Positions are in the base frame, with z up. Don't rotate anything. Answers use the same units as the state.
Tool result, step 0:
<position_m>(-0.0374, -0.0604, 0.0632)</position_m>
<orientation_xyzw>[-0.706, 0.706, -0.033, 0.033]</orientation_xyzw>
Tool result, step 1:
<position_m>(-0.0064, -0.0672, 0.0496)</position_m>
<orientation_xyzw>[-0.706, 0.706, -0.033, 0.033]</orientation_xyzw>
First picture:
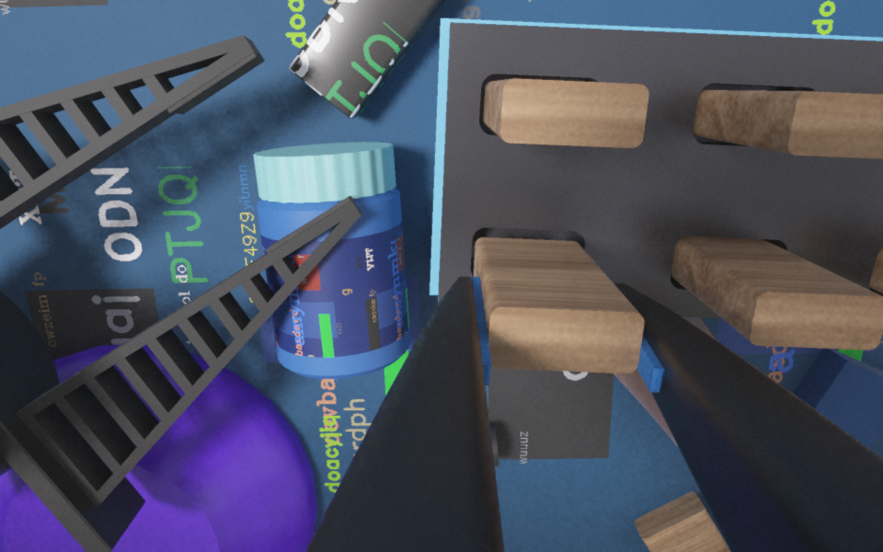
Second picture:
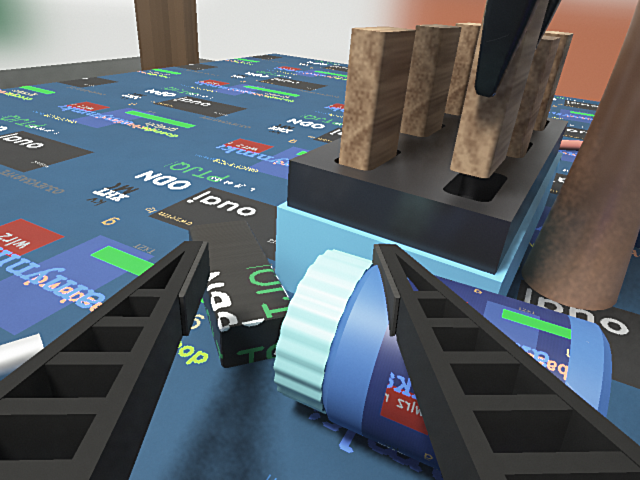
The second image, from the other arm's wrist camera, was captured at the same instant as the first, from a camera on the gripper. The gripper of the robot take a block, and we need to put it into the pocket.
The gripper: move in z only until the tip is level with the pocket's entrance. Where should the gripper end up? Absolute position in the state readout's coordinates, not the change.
(-0.0064, -0.0672, 0.0430)
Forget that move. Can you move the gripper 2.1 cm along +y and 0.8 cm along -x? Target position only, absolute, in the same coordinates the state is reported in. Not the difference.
(-0.0144, -0.0462, 0.0496)
